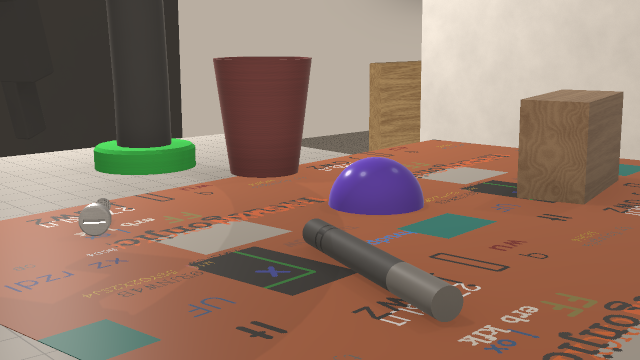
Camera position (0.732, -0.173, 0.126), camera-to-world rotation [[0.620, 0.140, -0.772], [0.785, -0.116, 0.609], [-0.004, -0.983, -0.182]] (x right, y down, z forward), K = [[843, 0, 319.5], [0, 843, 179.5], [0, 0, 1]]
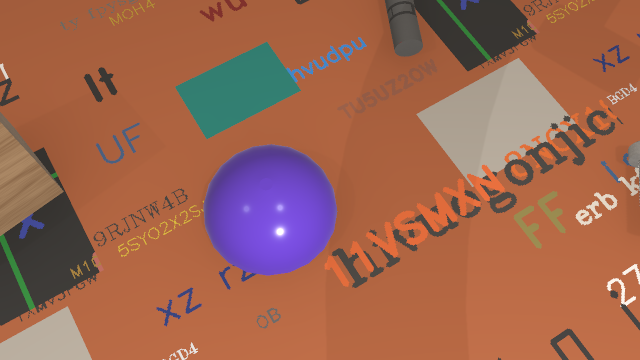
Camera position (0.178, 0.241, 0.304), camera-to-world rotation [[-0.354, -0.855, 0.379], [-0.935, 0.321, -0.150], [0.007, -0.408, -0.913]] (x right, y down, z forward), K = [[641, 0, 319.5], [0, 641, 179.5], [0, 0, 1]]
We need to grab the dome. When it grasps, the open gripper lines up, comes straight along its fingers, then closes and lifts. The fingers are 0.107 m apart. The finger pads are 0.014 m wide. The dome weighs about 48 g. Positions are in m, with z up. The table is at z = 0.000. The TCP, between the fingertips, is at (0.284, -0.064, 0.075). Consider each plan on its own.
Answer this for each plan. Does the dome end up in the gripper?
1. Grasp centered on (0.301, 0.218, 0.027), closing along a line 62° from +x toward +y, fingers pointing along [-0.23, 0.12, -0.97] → No.
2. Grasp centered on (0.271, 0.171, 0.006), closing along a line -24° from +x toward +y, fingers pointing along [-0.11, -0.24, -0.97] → No.
